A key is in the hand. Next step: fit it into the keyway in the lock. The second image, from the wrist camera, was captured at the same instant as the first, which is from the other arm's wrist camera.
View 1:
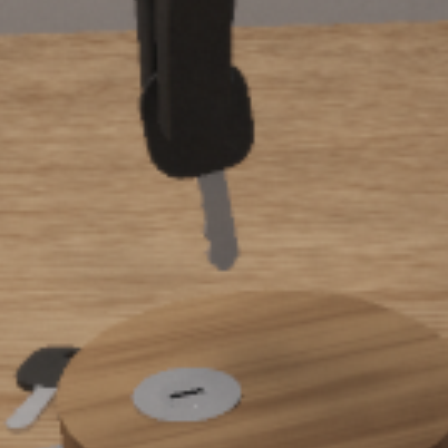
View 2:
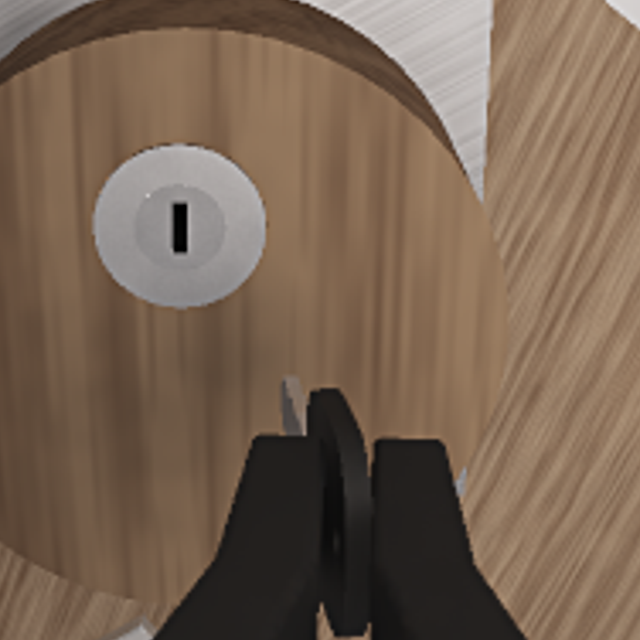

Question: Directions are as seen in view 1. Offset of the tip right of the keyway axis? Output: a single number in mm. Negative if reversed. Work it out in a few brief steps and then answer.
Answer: Tip at (225, 269), keyway at (187, 393)
Gap along the axis ≈ 23.5 mm
Pushed straight in, it lands at (229, 351)
Its miss has a component of 44.3 px right
Scale that way ≈ 3.96 px/mm
Offset = 44.3 / 3.96 = 11.2 mm
Answer: +11.2
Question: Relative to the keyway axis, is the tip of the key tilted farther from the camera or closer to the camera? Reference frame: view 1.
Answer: Closer
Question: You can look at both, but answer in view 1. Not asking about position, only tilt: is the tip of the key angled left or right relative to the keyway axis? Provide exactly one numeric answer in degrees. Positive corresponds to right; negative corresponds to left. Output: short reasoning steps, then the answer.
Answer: Tip at (225, 269)
30 mm back along its center line: (204, 153)
If it were straight, that would be at (219, 155)
The difference has a component of 15.3 px left
At about 4.16 px/mm, that's 15.3 / 4.16 = 3.7 mm
Its tail end leans asin(3.7 / 30) = 7° that way, so its tip points right
Answer: +7
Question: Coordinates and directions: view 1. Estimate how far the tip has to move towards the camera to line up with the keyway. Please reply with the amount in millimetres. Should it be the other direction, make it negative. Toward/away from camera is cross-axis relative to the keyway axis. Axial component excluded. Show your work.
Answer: View 1: tip at (225, 269), keyway at (187, 393)
View 2: tip at (287, 394), keyway at (179, 228)
Let g be the gap along the axis, d the offset away from view 1's camera, and s the offset to the right in view 1
s ≈ 11.2 mm
In view 1 it looks 30.5 mm out along the axis: 0.87 g + 0.5 d - 0.01 s = 30.5
In view 2 it looks 18.2 mm across the axis (right is positive): 0.99 d - 0.17 s = 18.2
Solving: g = 23.5 mm, d = 20.3 mm
Answer: +20.3
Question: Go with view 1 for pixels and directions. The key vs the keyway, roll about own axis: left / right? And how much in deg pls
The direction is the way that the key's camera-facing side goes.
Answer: 0 degrees
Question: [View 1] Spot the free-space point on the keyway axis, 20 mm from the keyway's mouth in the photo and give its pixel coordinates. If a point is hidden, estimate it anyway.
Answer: (182, 321)
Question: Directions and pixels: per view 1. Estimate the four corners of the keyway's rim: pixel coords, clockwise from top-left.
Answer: (168, 395), (201, 387), (205, 392), (171, 399)
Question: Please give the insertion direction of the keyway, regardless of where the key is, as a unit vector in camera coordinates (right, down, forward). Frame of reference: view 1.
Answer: [0.04, 0.87, 0.50]
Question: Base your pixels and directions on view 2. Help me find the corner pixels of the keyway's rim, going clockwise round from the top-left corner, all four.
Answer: (171, 201), (186, 201), (187, 253), (172, 254)
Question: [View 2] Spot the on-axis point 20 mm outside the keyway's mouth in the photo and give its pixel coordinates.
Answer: (173, 276)
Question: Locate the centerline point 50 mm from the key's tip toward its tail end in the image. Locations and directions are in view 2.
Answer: (355, 556)
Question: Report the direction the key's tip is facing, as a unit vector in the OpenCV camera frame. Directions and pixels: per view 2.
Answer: [-0.18, -0.24, 0.95]
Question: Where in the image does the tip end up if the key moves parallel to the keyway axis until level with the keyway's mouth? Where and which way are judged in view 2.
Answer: (283, 327)
